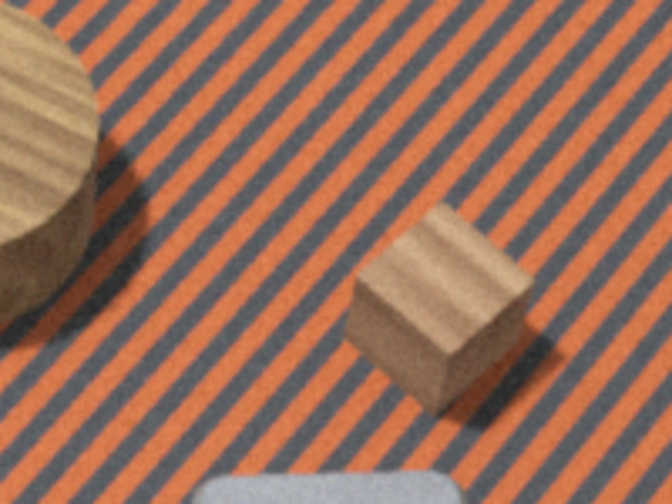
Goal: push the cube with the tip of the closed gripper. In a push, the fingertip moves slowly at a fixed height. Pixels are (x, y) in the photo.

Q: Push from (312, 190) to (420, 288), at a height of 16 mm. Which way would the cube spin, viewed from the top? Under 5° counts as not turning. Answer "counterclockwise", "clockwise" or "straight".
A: straight
